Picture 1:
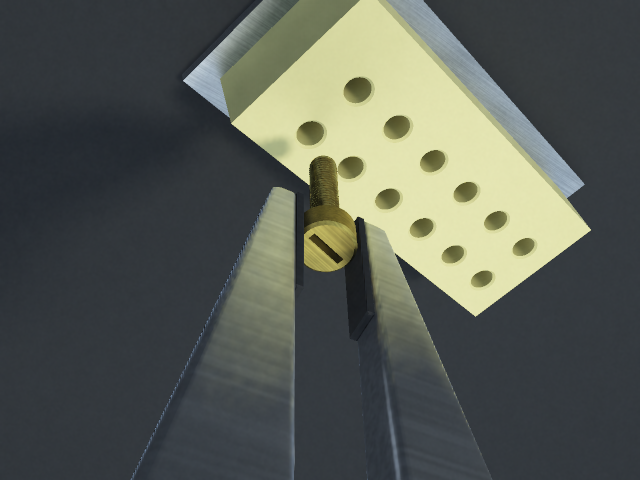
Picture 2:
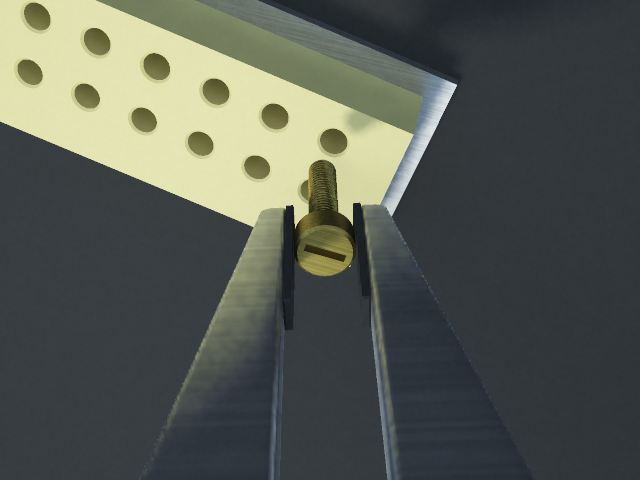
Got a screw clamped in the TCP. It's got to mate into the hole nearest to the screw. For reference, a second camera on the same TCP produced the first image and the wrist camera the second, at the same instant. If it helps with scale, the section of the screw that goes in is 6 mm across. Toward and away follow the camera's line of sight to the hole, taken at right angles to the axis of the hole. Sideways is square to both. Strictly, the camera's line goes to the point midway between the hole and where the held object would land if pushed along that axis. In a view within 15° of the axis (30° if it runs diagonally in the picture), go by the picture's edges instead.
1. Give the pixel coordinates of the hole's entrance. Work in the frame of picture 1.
(310, 134)
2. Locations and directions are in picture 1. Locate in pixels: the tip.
(323, 167)
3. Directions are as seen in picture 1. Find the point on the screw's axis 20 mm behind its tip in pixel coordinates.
(324, 216)
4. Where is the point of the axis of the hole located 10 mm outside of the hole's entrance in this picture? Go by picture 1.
(320, 158)
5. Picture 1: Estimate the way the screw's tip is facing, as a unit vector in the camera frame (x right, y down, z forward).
[-0.02, -0.55, 0.83]
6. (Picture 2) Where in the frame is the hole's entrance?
(333, 142)
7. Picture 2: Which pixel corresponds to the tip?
(322, 171)
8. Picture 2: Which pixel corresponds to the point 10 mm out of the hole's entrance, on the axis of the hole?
(324, 163)
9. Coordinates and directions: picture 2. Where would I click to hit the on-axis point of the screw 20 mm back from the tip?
(323, 221)
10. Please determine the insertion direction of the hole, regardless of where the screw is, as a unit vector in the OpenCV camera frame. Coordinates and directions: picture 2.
[0.21, -0.55, 0.81]
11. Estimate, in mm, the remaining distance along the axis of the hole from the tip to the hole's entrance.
13.5 mm
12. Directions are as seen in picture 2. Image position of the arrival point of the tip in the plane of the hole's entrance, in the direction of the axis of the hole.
(334, 142)
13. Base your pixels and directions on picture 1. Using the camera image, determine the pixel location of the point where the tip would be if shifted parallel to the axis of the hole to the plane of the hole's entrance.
(310, 134)
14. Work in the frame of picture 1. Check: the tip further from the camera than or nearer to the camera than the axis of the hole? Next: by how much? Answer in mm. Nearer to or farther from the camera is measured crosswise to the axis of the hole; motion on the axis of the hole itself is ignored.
nearer, 0.2 mm
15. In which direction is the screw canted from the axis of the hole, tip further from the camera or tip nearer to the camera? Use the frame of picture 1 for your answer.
further
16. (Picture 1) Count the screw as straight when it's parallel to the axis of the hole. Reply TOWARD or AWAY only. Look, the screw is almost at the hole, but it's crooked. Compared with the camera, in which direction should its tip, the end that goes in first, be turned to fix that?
TOWARD
